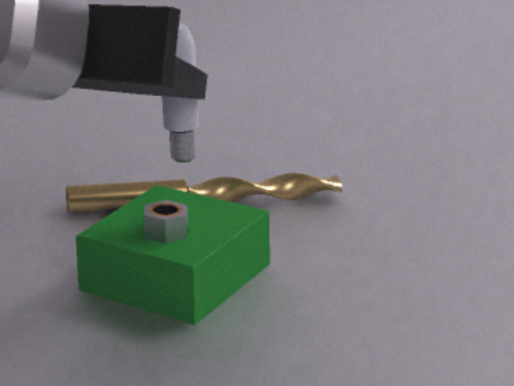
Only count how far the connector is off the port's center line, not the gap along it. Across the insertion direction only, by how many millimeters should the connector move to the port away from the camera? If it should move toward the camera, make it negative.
-12.1 mm

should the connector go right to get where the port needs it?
no
